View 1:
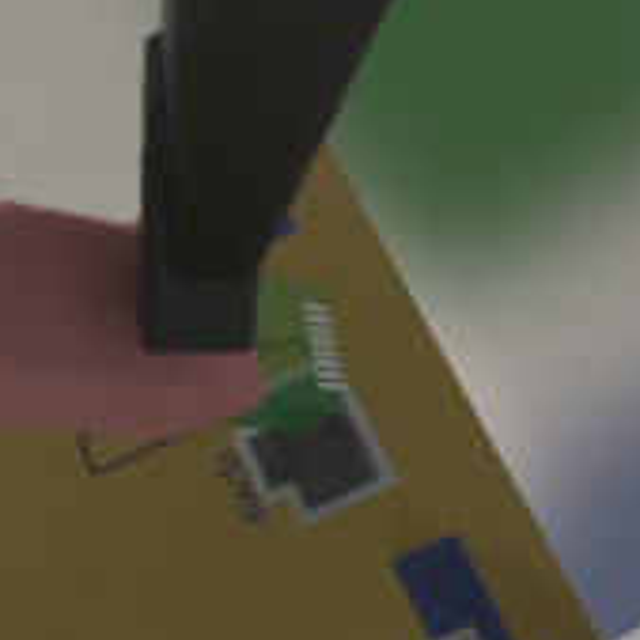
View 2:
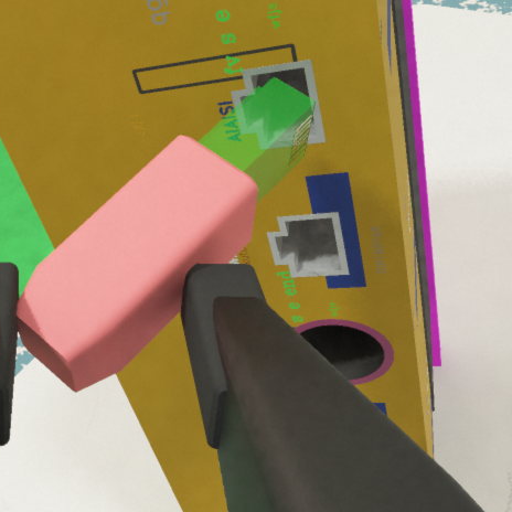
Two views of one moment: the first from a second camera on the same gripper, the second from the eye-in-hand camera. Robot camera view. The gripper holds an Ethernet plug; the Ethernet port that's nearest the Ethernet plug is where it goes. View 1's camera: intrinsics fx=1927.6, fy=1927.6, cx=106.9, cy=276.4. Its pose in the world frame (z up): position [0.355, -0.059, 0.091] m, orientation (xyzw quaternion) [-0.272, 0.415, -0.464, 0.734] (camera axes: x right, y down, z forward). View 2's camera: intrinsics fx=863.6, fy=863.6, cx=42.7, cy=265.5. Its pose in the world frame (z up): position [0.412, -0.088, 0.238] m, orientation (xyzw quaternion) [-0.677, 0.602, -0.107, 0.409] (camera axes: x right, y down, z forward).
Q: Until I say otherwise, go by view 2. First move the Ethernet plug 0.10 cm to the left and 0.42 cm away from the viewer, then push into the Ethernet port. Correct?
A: No. Tilt the Ethernet plug's back end 32.6 degrees to the right and 11.5 degrees toward the viewer, pivoting on its leading end. Twist it 19.9 degrees anticlockwise, as seen from its back end. Then make that move, and push it straight in.
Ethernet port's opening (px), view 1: (317, 437)
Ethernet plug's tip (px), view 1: (308, 359)
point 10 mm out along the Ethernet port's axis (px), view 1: (302, 393)
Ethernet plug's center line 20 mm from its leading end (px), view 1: (157, 337)
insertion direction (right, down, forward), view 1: [0.22, 0.46, 0.86]
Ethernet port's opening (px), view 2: (284, 106)
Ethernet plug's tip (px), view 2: (290, 116)
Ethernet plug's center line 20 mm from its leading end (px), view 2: (192, 211)
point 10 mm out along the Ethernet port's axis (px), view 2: (278, 151)
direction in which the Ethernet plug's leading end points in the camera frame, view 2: [0.71, -0.65, 0.27]
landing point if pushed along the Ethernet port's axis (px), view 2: (294, 83)
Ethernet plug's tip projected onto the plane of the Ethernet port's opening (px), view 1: (319, 394)
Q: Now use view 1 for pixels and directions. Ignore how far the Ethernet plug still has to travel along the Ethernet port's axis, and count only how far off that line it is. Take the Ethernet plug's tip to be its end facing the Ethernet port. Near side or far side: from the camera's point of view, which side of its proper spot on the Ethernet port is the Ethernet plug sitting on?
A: Far side
